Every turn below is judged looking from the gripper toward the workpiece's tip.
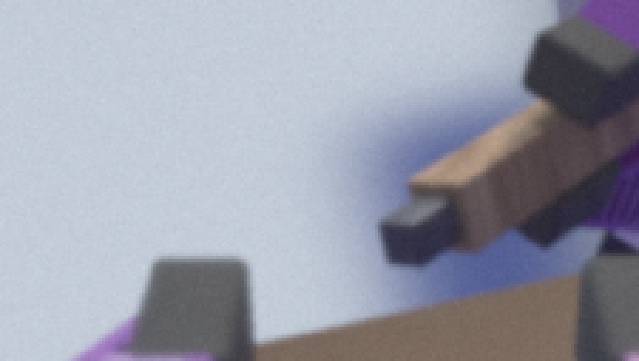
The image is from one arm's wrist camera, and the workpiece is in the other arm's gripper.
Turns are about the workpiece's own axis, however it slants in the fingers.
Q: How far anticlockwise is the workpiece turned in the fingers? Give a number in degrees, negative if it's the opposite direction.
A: -32

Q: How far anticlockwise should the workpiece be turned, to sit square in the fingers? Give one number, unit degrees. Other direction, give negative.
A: 32
